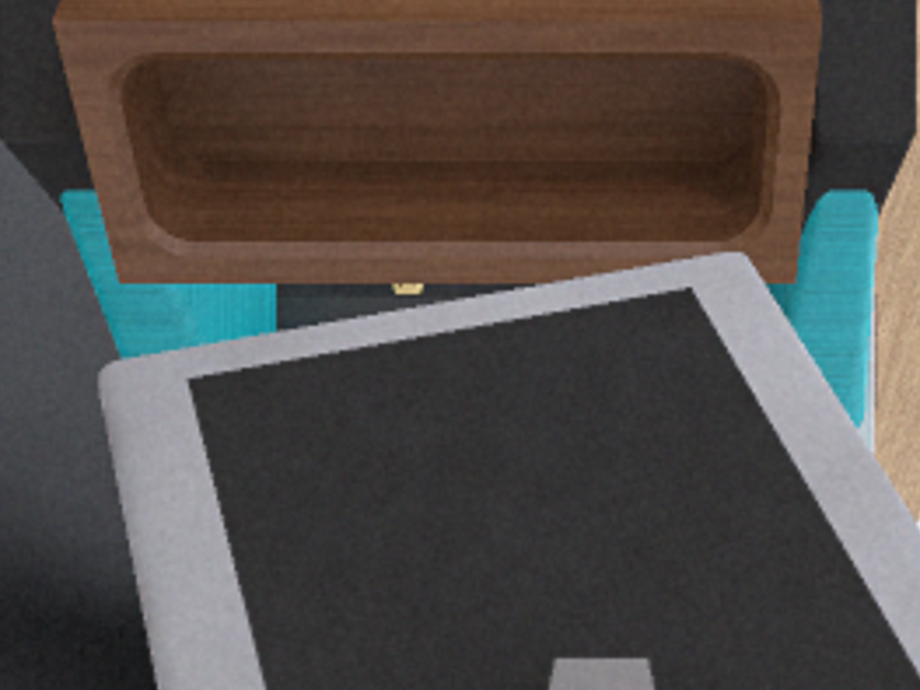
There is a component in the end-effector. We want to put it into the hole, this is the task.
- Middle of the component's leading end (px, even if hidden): (437, 366)
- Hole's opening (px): (448, 160)
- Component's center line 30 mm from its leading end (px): (533, 603)
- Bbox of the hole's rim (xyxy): [120, 65, 766, 248]
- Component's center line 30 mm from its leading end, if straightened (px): (412, 614)
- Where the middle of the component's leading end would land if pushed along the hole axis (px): (456, 187)
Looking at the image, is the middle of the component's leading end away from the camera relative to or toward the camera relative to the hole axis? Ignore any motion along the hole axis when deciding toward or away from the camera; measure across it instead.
Away
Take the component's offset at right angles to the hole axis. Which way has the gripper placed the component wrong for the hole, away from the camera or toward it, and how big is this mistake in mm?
Away from the camera, 2.6 mm.
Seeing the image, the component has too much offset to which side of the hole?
The right
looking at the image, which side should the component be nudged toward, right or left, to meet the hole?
left
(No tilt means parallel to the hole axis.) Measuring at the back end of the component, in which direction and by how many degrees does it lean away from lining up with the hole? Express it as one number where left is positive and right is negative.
-17°
